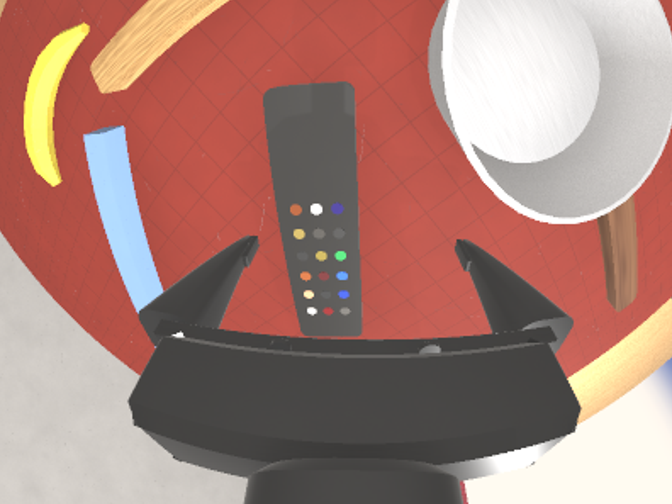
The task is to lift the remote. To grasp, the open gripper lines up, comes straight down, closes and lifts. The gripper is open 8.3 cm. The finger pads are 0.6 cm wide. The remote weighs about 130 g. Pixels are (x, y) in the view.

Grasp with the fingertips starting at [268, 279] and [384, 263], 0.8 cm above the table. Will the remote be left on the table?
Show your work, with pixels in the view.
Way in: clear.
The fingers overlap it by 1.1 cm from their tips.
Width at the pads: 4.8 cm
Once gripped, the pads press on it about 10° from head-on.
Weight: about 130 g
Center of mass: [321, 231], 3.3 cm horizontally from the middle of where it's gripped
The pads can hold that.
Answer: No
